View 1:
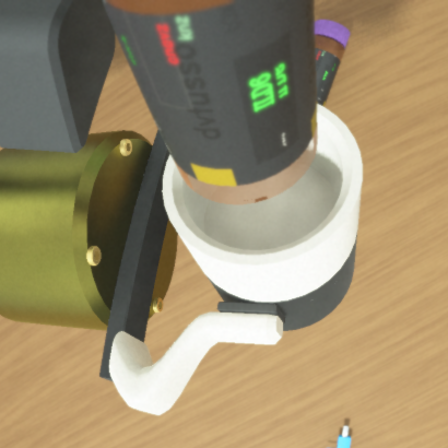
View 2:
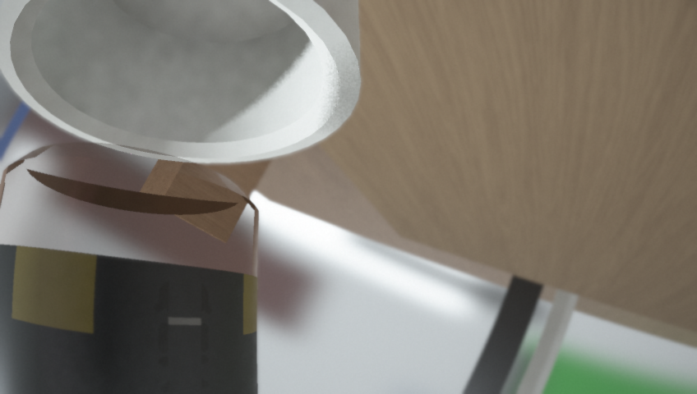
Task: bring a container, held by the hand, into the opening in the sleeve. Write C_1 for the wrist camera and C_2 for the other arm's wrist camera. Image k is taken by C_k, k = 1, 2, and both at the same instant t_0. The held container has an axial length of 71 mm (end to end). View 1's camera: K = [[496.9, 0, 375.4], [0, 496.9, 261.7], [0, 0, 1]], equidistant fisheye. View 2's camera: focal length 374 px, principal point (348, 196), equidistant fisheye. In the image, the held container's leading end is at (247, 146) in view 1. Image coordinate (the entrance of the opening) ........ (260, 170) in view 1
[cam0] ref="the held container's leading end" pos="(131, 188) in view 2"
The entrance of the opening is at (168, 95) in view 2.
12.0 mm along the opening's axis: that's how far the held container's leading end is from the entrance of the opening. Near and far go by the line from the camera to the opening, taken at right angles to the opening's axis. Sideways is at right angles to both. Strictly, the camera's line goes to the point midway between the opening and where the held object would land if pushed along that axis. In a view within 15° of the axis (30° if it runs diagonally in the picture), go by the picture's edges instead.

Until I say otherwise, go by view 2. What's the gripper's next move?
It's lined up and straight, so slide it straight in.
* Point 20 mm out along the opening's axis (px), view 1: (247, 114)
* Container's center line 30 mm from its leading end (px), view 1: (220, 37)
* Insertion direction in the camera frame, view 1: [-0.07, 0.38, 0.92]
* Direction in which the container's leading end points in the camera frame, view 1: [-0.07, 0.38, 0.92]
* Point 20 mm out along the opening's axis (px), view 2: (143, 263)
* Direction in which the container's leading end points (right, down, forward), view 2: [-0.01, -0.96, 0.27]
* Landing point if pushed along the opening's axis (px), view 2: (150, 92)
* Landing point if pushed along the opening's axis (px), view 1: (255, 177)
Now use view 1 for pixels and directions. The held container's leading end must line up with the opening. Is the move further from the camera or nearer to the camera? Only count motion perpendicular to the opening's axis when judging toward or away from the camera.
Further
